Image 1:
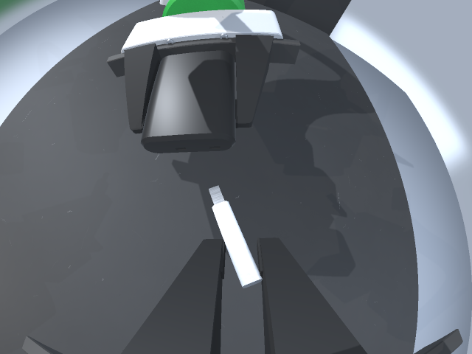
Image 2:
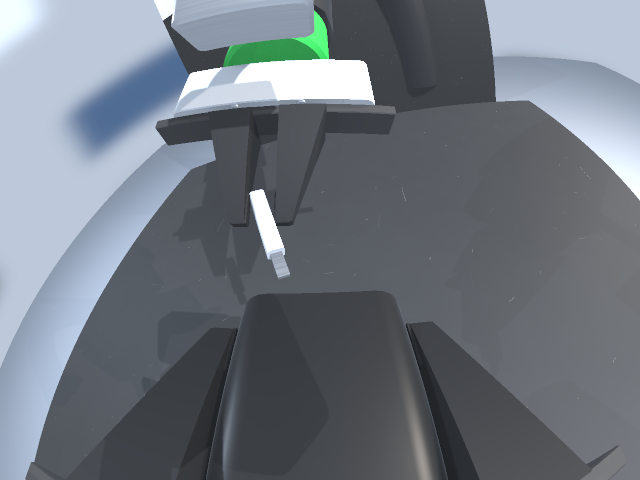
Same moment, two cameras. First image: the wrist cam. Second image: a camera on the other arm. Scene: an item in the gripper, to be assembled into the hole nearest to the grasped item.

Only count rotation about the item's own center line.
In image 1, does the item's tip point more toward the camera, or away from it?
away
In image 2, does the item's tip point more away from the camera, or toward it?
toward
